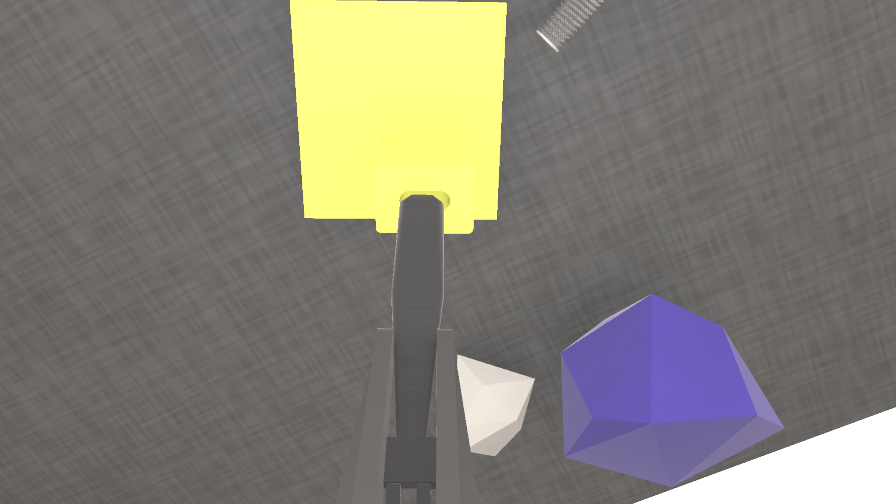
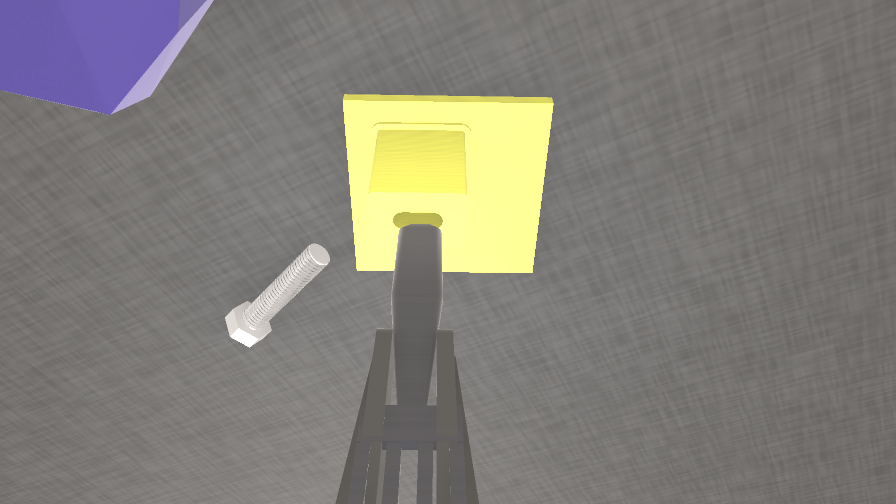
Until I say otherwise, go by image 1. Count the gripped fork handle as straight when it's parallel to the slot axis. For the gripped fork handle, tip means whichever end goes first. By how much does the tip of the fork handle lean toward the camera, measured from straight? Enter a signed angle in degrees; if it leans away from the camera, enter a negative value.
14°

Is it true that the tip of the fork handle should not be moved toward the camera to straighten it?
Yes

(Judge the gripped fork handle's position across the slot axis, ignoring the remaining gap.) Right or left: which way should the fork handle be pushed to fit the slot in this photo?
It should be pushed to the right.

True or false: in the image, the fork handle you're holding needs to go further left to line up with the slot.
False

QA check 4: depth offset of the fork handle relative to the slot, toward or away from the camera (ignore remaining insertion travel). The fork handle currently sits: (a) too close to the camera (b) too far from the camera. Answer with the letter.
a

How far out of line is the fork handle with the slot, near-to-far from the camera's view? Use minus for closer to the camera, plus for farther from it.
-1 mm

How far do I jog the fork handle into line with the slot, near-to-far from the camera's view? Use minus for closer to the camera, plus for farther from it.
+1 mm
